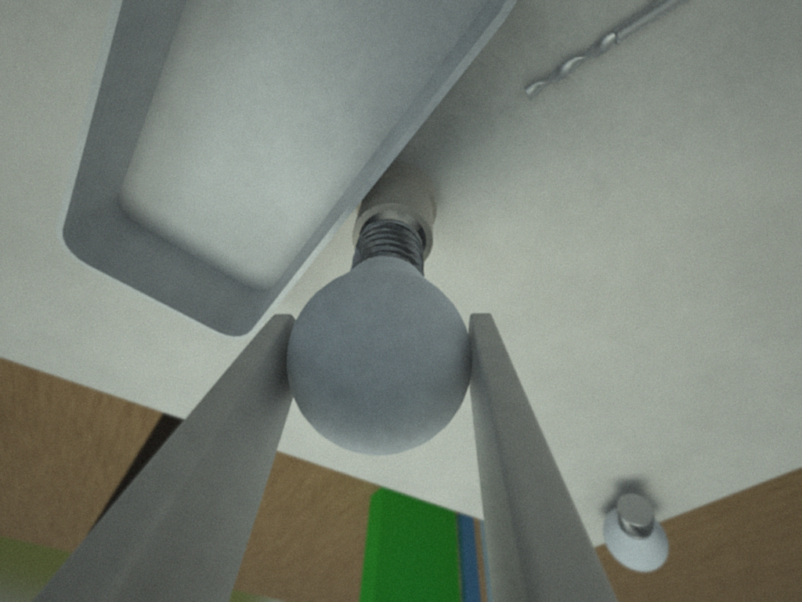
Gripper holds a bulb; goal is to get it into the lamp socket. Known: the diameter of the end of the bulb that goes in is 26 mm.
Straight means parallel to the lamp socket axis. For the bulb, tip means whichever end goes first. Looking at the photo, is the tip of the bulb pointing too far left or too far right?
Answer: It's pointing too far left.
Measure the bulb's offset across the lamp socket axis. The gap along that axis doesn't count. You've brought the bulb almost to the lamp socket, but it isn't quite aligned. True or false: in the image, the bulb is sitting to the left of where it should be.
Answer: True
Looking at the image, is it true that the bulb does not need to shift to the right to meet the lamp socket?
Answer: No
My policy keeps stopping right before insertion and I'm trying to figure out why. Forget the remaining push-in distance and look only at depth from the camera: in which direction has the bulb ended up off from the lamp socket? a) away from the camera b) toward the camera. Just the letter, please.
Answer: b
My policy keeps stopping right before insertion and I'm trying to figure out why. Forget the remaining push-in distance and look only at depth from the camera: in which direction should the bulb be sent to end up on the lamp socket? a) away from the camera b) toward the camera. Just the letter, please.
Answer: a
